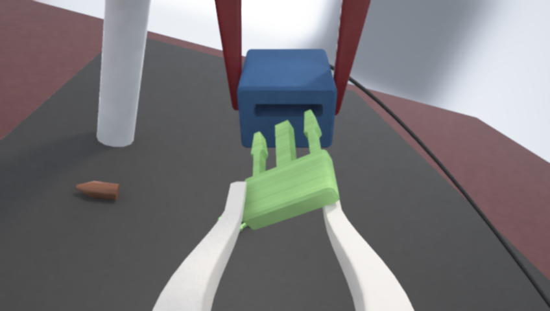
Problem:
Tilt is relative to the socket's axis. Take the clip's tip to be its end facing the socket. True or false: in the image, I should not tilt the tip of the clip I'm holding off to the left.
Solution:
True
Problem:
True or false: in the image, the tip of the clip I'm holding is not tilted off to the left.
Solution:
False
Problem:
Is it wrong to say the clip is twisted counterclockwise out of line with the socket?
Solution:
No
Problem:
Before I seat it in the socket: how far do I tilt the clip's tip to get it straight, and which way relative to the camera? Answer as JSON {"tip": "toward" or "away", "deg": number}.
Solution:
{"tip": "away", "deg": 8}
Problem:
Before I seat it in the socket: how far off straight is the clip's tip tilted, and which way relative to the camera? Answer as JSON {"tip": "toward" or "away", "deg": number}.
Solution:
{"tip": "toward", "deg": 8}
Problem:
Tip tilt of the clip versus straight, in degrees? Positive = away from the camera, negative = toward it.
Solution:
-8°
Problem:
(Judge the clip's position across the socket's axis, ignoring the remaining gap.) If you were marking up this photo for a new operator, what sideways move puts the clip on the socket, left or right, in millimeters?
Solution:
Right, 2.0 mm
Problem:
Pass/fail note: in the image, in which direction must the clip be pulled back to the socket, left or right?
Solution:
Right
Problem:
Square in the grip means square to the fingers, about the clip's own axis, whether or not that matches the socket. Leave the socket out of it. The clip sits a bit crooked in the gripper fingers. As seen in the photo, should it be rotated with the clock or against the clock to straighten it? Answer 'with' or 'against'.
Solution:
with
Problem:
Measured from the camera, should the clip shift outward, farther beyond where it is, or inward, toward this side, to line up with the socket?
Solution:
Inward
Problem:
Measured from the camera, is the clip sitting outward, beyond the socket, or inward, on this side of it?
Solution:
Outward
